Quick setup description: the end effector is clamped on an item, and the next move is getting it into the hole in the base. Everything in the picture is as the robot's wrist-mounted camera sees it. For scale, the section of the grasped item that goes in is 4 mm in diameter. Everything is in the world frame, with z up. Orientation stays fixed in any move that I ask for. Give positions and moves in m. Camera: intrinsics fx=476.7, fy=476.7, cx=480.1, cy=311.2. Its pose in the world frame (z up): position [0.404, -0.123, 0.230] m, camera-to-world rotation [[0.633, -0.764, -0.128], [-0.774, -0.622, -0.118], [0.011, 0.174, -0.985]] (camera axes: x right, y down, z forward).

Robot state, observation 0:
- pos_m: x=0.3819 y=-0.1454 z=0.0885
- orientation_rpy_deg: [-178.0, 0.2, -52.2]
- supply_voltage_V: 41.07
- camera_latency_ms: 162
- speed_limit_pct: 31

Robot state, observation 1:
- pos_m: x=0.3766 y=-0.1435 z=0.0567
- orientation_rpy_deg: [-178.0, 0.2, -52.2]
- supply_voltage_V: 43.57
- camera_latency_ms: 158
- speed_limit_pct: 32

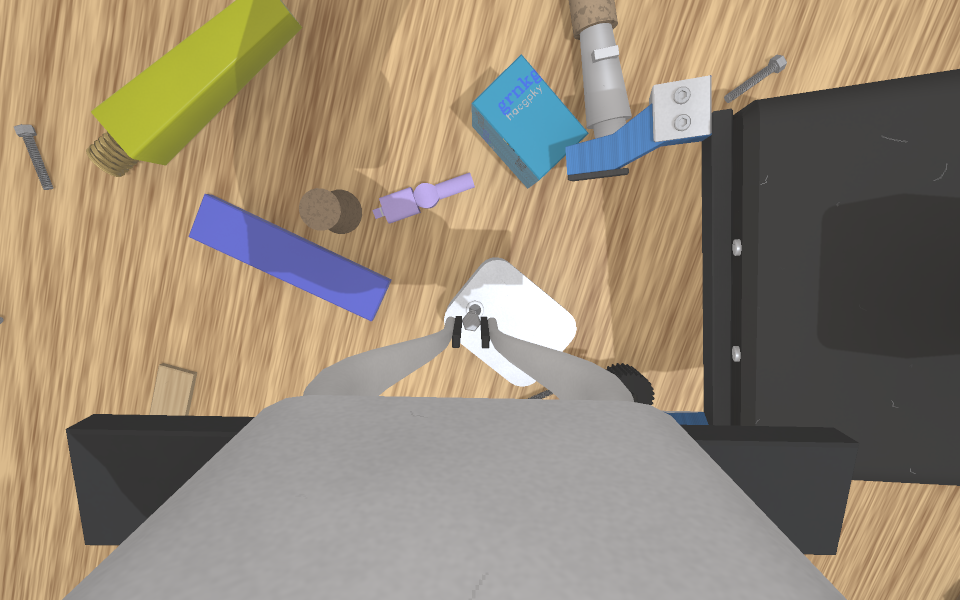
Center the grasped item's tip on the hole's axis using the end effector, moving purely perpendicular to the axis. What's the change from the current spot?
x=0.0005 y=-0.0010 z=0.0000
